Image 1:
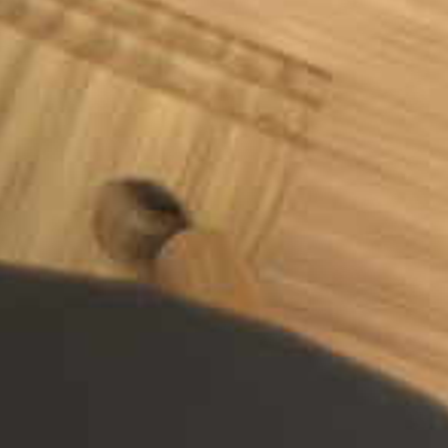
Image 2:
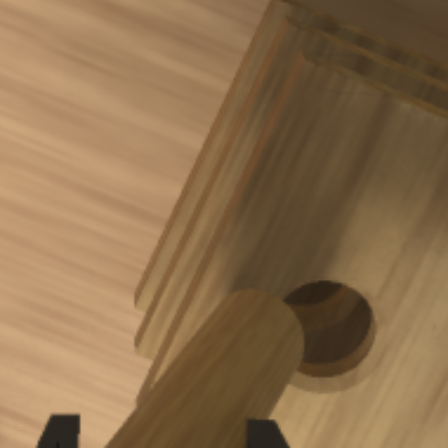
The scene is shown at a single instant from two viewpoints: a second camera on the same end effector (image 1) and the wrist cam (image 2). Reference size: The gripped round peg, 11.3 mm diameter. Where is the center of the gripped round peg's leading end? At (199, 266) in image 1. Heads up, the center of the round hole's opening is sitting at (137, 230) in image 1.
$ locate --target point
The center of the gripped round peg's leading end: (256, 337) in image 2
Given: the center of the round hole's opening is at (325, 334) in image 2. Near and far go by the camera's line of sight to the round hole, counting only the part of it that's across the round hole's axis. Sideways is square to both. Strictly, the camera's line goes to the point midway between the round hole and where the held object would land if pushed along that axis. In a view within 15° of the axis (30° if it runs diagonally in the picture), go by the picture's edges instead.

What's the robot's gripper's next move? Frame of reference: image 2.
Swing the gripped round peg's rear end 18° to the right and 11° further from the camera, pivoting on its tip. Shift the gripped round peg 7.9 mm to the right and 4.6 mm further from the camera. Then push it straight in.
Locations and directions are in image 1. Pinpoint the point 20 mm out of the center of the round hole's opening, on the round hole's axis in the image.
(101, 298)
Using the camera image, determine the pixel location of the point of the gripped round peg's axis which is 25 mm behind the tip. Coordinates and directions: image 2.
(192, 431)
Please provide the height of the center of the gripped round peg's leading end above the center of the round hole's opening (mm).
5.3 mm
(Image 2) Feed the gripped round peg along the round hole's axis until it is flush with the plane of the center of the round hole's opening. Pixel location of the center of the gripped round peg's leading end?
(251, 315)
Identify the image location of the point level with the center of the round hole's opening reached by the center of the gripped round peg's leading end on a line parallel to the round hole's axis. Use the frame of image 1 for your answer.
(206, 249)
